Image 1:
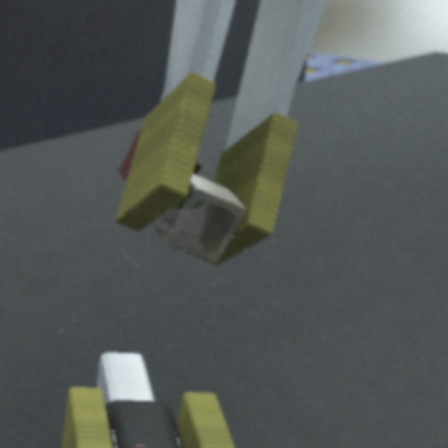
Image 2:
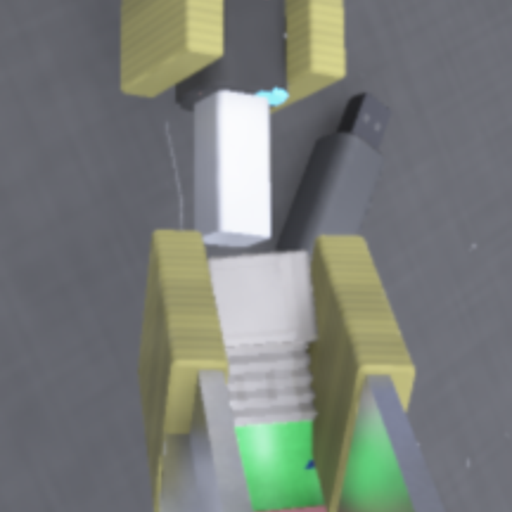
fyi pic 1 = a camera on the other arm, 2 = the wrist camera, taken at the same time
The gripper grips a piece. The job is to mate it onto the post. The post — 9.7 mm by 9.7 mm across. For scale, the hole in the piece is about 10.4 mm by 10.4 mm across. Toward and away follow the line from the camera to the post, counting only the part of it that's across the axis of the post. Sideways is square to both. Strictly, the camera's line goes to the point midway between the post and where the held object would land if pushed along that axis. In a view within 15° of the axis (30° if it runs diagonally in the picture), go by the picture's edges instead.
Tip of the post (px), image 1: [119, 372]
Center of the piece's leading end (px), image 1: [206, 226]
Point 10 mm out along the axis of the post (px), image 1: [114, 349]
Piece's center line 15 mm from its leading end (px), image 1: [185, 201]
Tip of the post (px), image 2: [231, 239]
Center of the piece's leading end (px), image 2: [246, 261]
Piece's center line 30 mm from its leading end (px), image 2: [271, 491]
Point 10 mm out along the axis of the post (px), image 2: [232, 301]
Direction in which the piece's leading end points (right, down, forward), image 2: [-0.09, -0.98, 0.18]
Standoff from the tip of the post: 0.011 m
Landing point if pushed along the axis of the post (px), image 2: [245, 184]
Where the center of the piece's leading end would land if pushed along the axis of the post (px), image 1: [216, 246]

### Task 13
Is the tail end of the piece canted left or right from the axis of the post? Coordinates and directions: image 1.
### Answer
Left

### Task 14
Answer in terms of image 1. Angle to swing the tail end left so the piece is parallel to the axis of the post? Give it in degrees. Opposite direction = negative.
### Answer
-7

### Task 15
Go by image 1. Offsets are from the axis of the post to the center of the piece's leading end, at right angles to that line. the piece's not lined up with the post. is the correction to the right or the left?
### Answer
to the left

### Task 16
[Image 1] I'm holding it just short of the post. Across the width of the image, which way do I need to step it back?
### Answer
To the left.

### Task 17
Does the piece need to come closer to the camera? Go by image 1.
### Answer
No.

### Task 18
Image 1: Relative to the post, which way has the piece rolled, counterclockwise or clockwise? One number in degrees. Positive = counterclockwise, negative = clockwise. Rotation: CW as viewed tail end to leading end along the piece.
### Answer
20
